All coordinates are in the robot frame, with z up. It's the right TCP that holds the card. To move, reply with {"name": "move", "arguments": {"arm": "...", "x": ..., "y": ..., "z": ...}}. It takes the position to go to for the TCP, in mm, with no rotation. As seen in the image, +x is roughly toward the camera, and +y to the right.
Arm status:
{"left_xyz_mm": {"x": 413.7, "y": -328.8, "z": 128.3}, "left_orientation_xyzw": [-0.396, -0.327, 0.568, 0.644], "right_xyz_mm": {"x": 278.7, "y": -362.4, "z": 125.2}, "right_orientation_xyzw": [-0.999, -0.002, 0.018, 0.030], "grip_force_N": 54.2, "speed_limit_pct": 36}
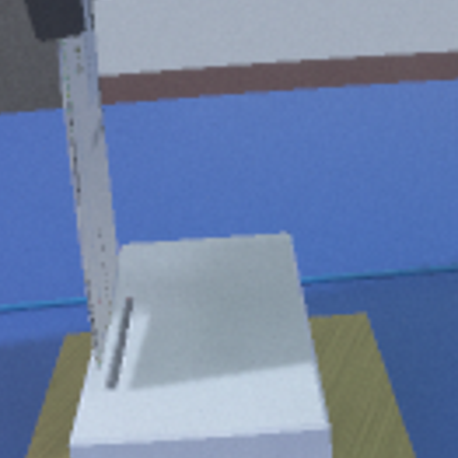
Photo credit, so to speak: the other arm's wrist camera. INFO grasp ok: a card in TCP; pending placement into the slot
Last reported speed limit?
36%
